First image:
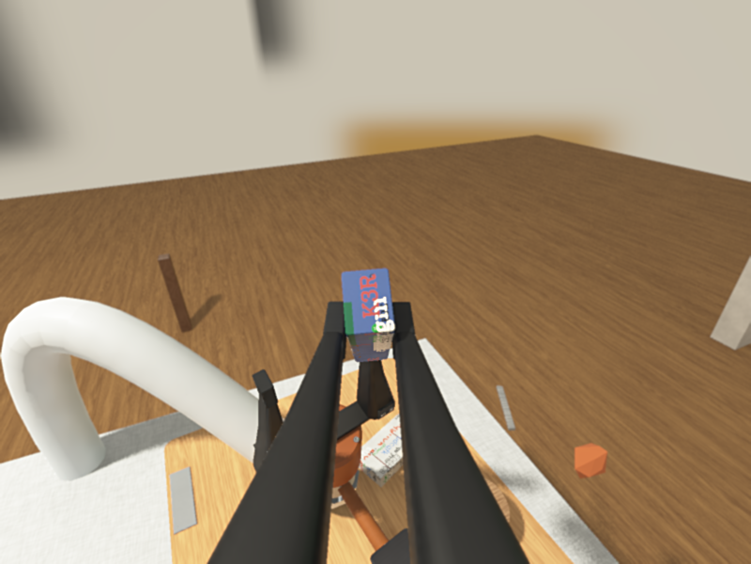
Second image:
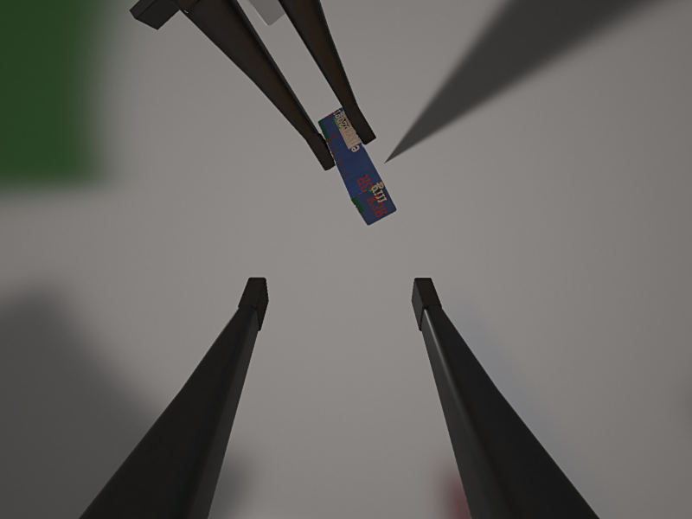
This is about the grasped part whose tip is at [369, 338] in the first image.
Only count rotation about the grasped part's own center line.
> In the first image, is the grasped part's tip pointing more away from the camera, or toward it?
Away
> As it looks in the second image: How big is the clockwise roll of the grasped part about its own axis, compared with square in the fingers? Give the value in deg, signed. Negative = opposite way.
+5
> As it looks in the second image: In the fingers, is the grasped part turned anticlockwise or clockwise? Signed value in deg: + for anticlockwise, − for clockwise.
-5
